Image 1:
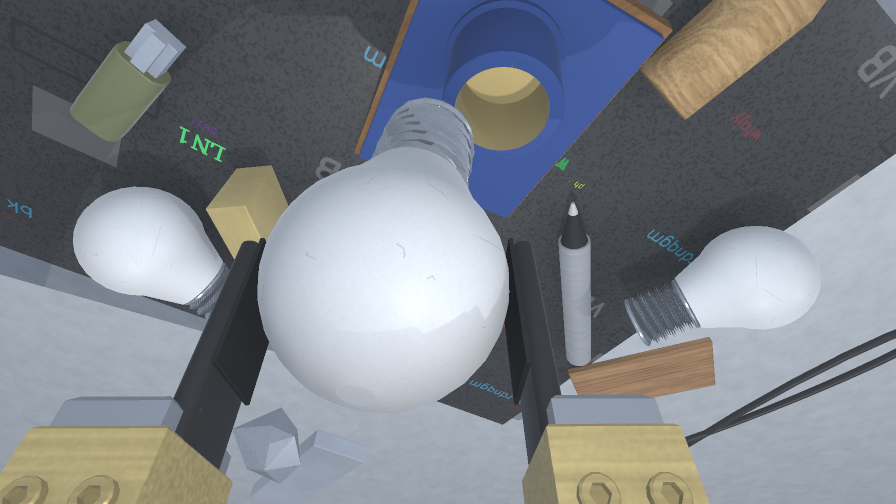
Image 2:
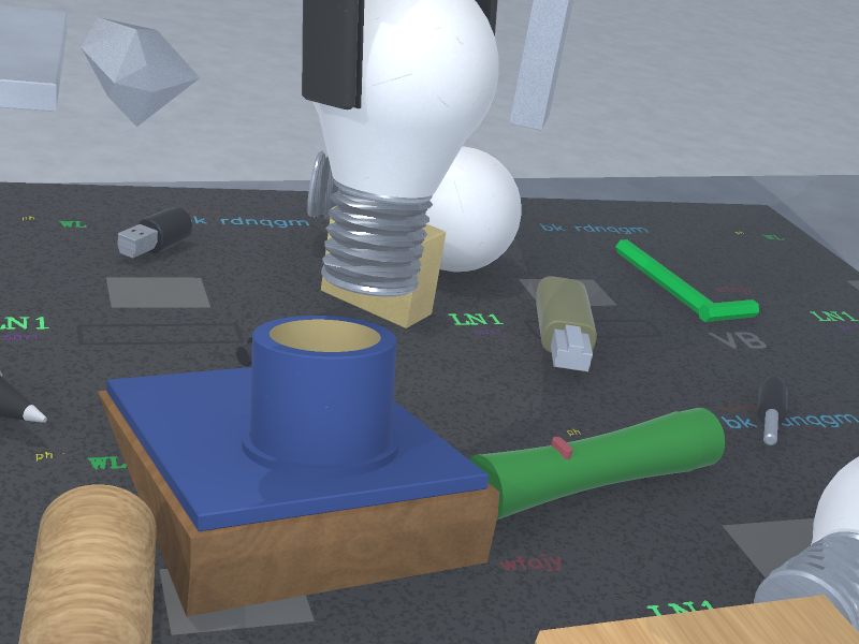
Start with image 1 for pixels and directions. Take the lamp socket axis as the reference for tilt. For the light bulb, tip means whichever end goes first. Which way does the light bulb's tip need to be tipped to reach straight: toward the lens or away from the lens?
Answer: Toward the lens, by 6.3°.

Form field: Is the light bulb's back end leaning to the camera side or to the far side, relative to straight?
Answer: The back end leans 6.3° to the camera side.

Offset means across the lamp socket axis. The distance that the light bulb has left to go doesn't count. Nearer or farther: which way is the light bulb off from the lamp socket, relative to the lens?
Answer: Farther

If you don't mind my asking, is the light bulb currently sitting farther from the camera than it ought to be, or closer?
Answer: farther

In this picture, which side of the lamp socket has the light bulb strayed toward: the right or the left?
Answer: It has strayed toward the left.

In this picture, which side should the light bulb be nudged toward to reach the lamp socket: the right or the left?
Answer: It should be nudged toward the right.

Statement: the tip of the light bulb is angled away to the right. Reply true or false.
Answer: true

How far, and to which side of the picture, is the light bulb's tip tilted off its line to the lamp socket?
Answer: 1.5° to the right
